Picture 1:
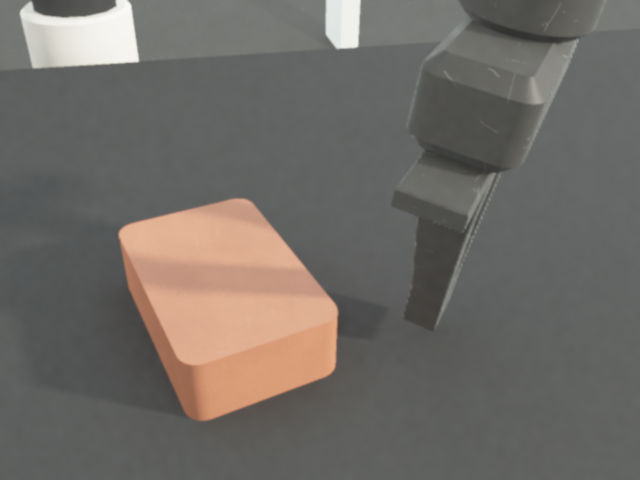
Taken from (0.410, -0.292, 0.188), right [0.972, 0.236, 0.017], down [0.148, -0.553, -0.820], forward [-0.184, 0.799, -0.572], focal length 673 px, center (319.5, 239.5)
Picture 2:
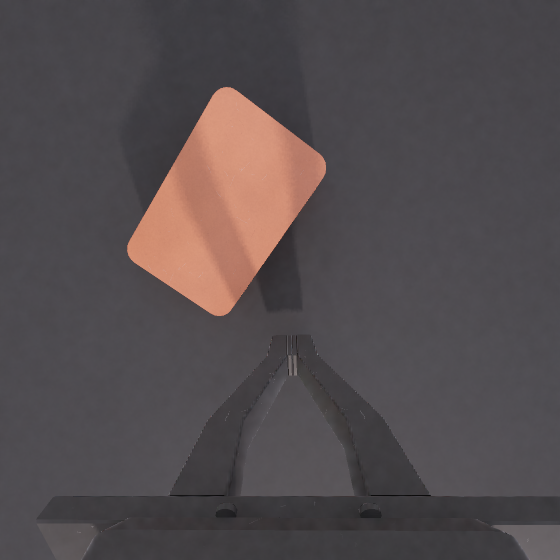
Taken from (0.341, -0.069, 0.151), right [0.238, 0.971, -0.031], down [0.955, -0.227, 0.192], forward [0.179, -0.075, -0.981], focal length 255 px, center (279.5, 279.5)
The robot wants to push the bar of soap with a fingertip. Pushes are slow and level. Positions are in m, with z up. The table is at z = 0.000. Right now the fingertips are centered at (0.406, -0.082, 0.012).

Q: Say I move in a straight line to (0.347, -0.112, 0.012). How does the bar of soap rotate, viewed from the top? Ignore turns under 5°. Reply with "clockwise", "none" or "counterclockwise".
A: clockwise
